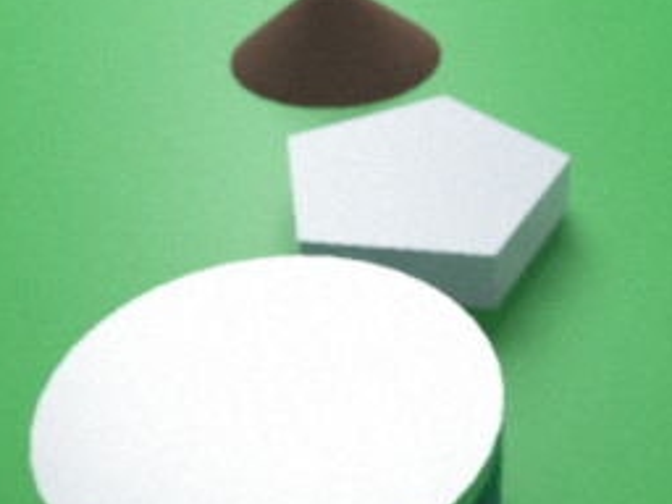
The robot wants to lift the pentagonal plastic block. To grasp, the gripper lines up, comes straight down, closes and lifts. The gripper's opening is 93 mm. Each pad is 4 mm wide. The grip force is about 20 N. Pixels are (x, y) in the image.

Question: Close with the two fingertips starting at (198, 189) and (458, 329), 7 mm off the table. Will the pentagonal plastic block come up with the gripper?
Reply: No
